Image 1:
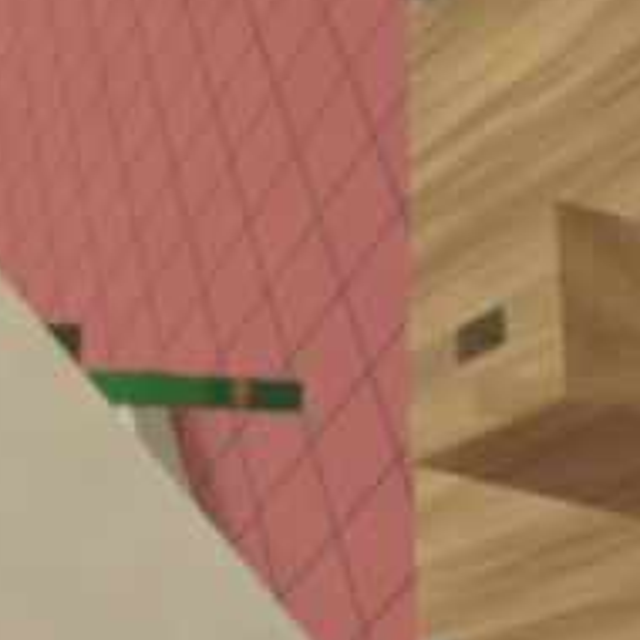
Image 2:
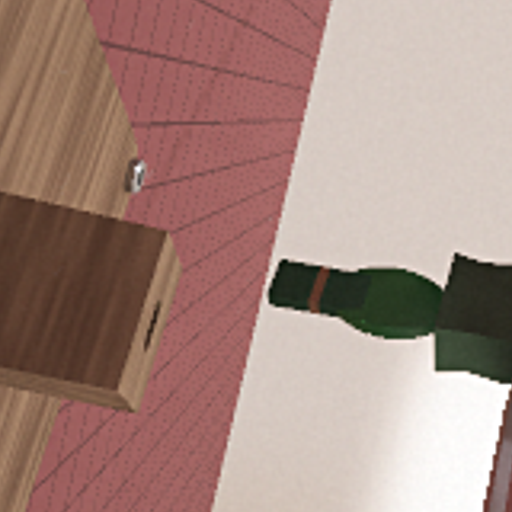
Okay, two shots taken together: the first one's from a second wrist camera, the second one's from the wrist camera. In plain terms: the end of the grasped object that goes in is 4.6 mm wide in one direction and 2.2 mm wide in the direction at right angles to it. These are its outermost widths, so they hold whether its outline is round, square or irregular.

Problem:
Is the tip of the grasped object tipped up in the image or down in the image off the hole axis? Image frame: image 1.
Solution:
Up

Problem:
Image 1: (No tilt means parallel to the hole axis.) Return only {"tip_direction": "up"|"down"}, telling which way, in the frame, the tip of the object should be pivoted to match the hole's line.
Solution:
{"tip_direction": "down"}

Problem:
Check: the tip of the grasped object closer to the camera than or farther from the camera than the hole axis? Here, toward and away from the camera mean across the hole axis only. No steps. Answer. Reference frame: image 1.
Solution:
Farther

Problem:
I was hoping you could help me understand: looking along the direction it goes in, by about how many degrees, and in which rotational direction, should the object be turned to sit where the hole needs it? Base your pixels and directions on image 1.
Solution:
19° counterclockwise

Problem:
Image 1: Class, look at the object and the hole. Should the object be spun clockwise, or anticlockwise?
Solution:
anticlockwise

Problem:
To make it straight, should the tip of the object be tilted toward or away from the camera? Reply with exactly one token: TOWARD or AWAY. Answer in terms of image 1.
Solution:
TOWARD

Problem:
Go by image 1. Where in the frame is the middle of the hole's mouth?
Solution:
(479,336)

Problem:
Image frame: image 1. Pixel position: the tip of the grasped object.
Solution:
(284,396)

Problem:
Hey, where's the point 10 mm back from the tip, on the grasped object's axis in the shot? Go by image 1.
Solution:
(148,389)

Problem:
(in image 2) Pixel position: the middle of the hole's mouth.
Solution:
(152,325)

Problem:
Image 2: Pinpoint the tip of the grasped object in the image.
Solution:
(274,281)

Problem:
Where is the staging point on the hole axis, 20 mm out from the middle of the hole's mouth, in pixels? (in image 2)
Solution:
(351,369)

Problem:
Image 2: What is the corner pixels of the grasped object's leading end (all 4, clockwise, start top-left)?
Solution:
(280,257), (283,270), (268,306), (266,293)

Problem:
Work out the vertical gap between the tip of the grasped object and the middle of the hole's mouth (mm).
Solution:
10.8 mm

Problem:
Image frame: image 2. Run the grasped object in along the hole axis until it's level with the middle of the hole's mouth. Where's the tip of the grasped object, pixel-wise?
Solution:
(163,256)

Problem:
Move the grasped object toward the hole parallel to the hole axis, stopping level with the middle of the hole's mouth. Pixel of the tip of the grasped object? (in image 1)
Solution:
(427,430)

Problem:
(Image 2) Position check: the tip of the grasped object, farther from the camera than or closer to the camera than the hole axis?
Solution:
Closer

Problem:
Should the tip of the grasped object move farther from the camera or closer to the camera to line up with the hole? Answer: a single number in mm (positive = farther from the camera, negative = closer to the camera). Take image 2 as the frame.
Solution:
+3.5
